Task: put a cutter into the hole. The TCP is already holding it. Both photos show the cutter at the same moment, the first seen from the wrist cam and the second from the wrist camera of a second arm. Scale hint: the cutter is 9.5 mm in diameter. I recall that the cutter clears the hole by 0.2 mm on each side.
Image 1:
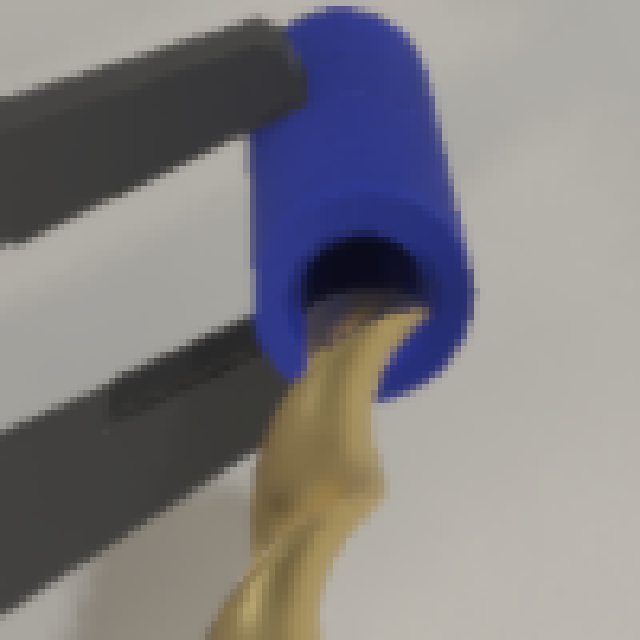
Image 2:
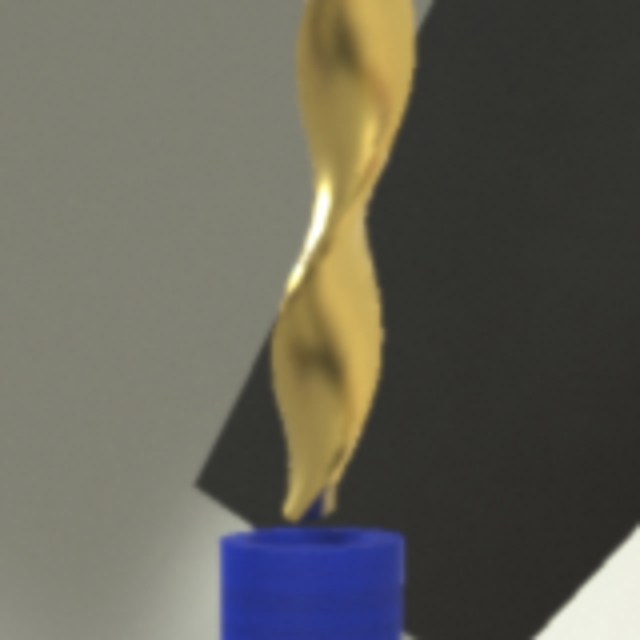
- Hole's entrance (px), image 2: [311, 538]
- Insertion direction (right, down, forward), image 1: [0.04, -0.51, 0.86]
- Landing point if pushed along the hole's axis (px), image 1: [364, 300]
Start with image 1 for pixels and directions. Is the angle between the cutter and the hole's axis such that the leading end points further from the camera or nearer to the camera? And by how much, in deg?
Nearer, 10 deg
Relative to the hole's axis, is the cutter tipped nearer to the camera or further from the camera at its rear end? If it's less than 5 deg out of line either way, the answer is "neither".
Further
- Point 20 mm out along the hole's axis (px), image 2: [310, 309]
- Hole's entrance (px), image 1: [363, 301]
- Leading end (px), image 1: [366, 315]
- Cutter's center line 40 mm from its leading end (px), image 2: [357, 25]
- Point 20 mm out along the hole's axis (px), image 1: [376, 403]
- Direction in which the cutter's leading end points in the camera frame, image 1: [0.22, -0.66, 0.72]
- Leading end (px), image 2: [311, 504]
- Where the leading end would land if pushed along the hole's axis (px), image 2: [311, 538]
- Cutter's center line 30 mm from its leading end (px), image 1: [301, 554]
